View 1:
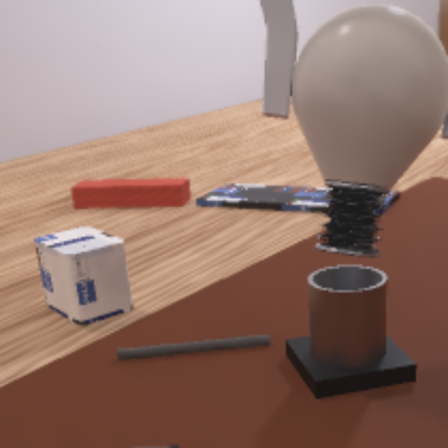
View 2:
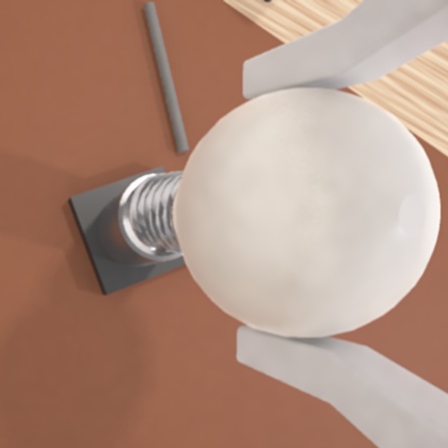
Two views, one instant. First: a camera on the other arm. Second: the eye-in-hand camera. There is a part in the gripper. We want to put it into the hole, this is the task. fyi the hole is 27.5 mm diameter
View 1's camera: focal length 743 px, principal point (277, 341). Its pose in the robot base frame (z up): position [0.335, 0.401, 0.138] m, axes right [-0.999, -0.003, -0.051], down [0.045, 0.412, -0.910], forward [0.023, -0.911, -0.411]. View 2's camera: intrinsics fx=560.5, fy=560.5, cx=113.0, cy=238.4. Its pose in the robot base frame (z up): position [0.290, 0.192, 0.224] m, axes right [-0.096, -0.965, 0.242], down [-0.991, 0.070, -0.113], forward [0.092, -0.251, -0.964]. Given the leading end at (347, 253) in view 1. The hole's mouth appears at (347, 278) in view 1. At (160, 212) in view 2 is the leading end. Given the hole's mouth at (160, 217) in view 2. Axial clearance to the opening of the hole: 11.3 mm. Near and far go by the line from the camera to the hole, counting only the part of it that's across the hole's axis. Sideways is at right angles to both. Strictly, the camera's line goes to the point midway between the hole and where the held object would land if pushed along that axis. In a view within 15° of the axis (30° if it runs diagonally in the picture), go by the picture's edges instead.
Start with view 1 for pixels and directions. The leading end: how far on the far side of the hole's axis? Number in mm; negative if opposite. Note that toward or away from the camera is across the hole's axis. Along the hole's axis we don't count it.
-4.0
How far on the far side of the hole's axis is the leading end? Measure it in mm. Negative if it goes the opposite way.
-4.0
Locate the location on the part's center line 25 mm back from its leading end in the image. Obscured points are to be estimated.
(356, 186)
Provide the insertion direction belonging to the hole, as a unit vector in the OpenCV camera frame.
[0.05, 0.91, 0.41]
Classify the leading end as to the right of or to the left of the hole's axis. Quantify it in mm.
right, 0.2 mm
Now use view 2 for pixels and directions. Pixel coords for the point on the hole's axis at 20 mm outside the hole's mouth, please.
(181, 207)
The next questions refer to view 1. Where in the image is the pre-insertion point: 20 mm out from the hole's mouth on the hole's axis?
(346, 228)
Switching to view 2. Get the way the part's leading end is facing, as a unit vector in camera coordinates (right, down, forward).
[-0.47, -0.05, 0.88]
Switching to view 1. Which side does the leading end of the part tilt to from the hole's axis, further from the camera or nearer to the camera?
nearer
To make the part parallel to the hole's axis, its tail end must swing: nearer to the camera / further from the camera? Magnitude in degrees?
nearer, 14°
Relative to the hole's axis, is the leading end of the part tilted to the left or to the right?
left
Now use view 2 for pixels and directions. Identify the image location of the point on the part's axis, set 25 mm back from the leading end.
(207, 212)
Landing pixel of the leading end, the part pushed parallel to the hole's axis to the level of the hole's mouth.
(150, 217)
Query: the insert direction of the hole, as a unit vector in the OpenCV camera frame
[-0.24, 0.11, 0.96]
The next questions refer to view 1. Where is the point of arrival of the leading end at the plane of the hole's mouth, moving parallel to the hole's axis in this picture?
(347, 281)
